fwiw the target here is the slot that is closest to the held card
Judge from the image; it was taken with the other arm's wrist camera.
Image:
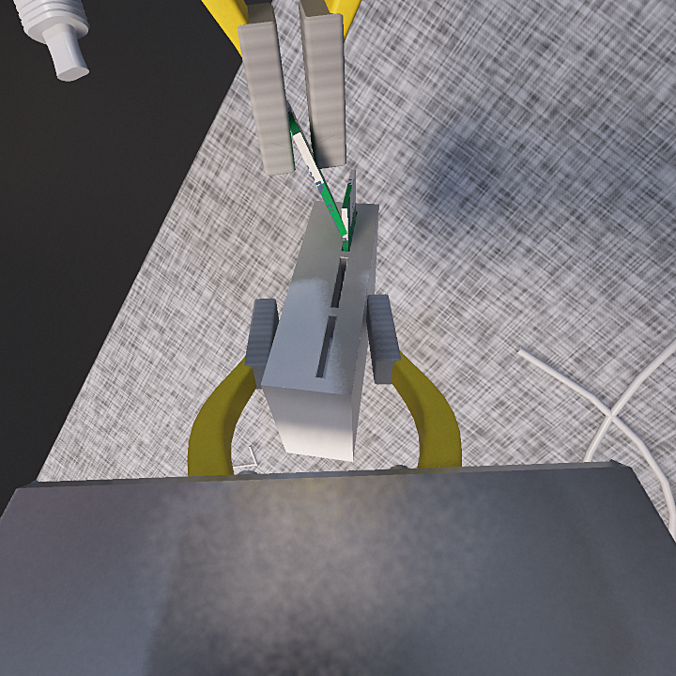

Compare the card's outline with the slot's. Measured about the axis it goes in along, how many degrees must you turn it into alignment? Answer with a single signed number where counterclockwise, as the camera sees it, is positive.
-22 degrees

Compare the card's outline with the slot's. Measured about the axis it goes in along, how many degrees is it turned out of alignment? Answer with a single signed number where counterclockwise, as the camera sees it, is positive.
+22 degrees

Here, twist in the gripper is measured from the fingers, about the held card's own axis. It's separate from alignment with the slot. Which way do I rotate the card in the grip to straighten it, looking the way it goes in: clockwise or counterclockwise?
clockwise

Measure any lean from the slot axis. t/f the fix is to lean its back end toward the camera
true

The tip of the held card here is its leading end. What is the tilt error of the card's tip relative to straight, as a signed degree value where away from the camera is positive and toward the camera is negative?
-3°

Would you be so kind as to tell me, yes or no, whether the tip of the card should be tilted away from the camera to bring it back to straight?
Yes

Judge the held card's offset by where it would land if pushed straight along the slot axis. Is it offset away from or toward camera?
Away

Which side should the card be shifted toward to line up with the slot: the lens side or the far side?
the lens side

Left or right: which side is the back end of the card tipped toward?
Left
